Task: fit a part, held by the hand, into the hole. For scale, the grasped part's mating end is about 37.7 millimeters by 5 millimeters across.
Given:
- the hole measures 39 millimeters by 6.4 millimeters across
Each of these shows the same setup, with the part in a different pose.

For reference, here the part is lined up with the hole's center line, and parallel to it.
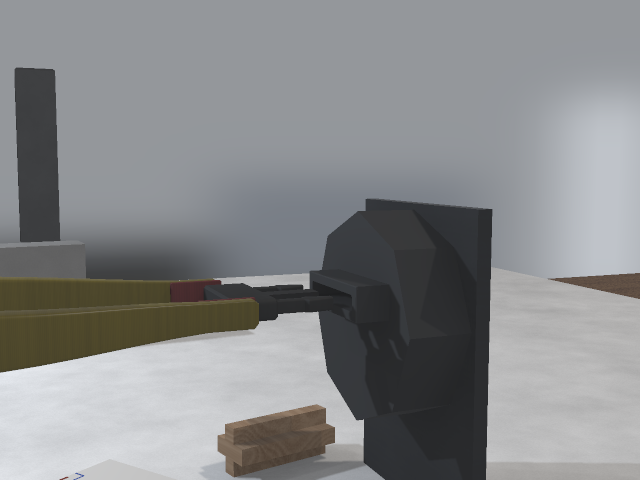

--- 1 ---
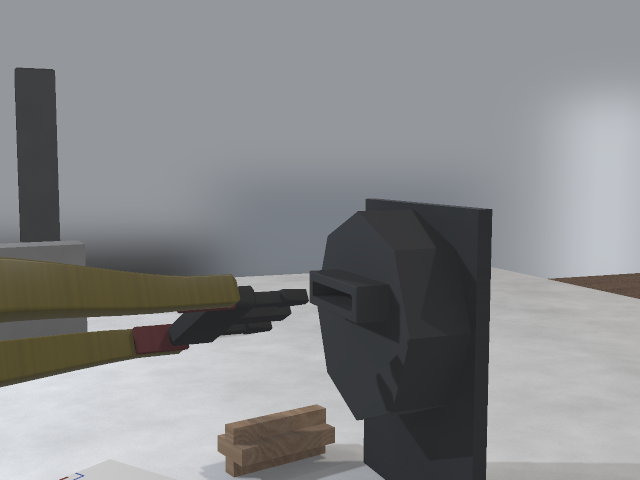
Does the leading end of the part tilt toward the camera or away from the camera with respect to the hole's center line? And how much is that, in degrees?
Away, 9.9 degrees

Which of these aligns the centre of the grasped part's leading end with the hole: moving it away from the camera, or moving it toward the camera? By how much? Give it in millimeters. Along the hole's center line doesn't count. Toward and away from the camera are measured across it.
Away, 5.0 mm

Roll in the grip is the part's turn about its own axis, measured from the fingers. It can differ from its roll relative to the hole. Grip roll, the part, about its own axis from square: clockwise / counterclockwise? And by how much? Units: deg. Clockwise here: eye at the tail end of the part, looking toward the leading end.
0.0 degrees

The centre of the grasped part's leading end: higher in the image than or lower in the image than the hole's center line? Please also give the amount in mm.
Lower, 4.7 mm

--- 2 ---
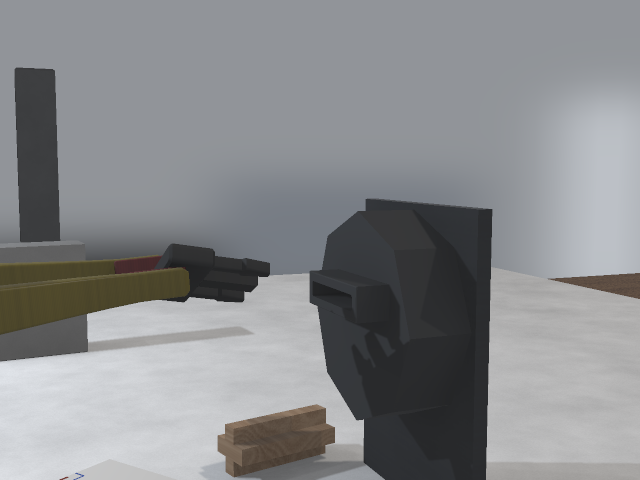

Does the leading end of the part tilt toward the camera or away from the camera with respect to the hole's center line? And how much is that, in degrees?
Away, 1.1 degrees

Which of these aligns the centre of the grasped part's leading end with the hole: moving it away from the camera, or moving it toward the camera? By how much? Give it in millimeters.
Toward, 15.6 mm

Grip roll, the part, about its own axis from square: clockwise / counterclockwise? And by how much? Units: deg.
Counterclockwise, 28.4 degrees

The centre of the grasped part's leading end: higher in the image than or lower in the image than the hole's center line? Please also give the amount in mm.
Higher, 6.7 mm

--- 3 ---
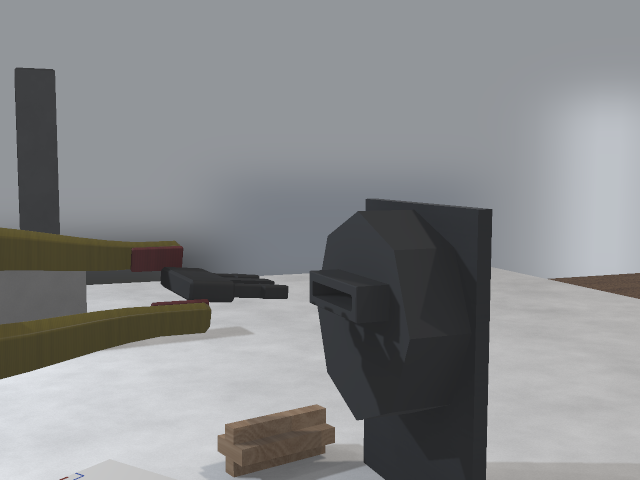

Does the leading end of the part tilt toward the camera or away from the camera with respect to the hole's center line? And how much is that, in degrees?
Away, 4.3 degrees

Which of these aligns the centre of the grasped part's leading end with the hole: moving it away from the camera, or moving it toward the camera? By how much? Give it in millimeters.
Toward, 13.7 mm

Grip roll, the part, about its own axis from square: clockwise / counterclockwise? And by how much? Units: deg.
Counterclockwise, 21.1 degrees

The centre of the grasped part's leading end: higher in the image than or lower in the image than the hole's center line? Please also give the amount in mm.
Higher, 5.2 mm
